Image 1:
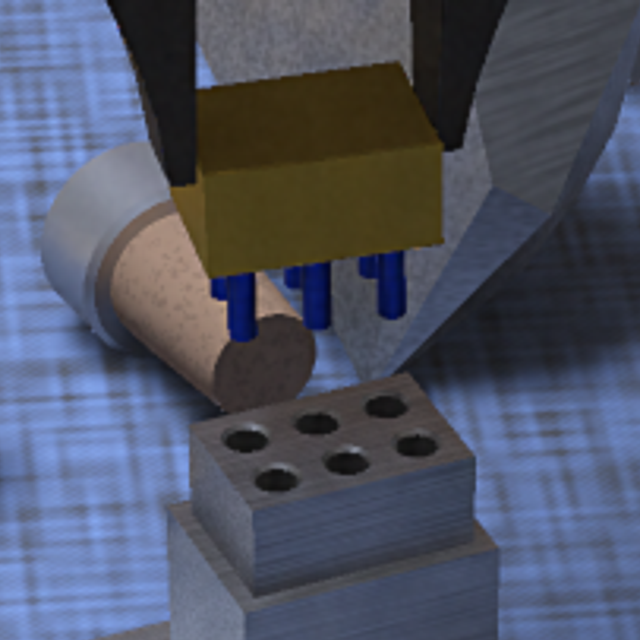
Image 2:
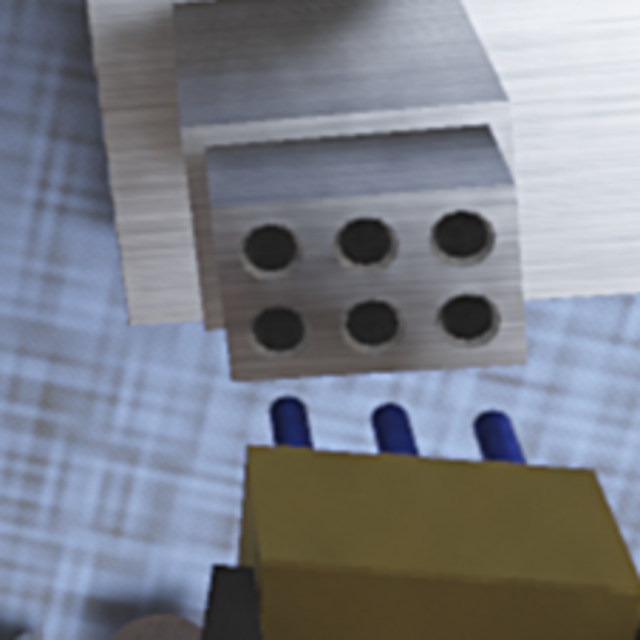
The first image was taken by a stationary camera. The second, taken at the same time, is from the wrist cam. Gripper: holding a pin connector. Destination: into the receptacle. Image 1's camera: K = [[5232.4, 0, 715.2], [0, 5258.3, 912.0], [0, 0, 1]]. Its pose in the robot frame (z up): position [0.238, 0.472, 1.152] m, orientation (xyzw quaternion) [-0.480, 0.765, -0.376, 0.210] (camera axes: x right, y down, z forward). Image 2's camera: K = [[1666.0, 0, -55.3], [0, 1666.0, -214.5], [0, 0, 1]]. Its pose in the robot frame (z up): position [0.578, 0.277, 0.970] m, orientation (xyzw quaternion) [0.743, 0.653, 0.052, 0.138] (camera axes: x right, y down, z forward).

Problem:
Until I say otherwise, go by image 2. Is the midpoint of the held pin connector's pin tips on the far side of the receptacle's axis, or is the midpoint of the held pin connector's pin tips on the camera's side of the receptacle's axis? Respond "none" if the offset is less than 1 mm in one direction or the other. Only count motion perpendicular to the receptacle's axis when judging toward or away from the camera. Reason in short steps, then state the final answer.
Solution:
Image 2: leading end at (385, 461), receptacle at (369, 286)
Image 1: leading end at (308, 302), receptacle at (331, 440)
Let g be the gap along the axis, d the offset away from image 2's camera, and s the offset to the right in image 2
s ≈ -2.1 mm
In image 2 it looks 13.3 mm out along the axis: 0.55 g + 0.84 d + 0.01 s = 13.3
In image 1 it looks 14.4 mm out along the axis: 0.83 g + 0.48 d - 0.28 s = 14.4
Solving: g = 12.0 mm, d = 8.0 mm
So: far side
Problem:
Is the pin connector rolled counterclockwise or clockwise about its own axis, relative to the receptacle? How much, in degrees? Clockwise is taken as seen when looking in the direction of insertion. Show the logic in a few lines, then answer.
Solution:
Across its leading end, its midline runs from (270, 453) to (500, 470)
Matched to the receptacle, that would run from (270, 468) to (501, 454)
So it's rolled about 9° clockwise
So: 9 deg clockwise
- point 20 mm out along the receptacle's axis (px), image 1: (330, 278)
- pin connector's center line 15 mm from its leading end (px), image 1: (304, 179)
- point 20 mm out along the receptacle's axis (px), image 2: (407, 437)
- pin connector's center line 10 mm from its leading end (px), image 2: (407, 550)
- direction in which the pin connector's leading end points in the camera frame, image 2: [0.09, -0.27, 0.96]
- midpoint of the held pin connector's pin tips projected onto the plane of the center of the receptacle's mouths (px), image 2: (364, 371)
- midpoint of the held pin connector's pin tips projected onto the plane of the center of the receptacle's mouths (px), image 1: (309, 397)
